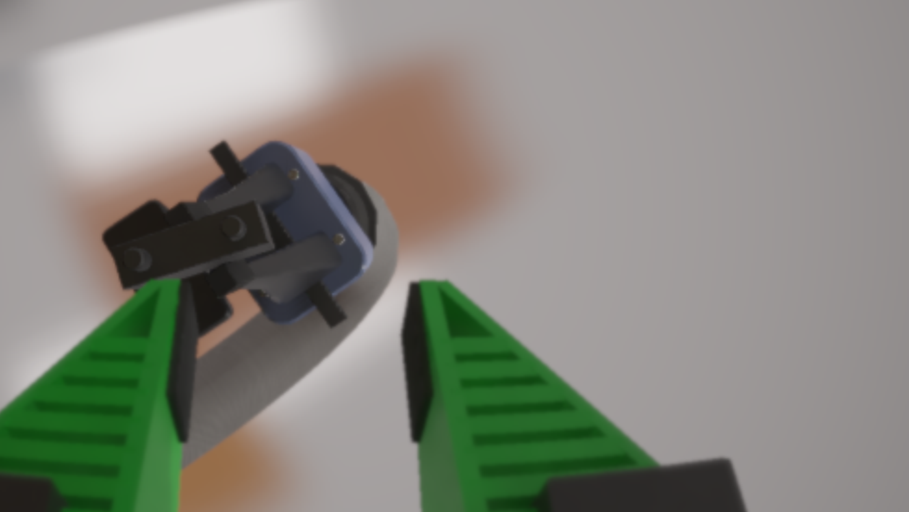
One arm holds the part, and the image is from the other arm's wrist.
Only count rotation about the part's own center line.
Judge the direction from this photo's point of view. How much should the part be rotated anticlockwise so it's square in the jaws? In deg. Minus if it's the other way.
16
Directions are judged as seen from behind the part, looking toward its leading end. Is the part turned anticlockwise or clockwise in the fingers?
Anticlockwise
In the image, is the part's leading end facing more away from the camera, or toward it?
Toward
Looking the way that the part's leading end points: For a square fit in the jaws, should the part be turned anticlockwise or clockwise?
Clockwise
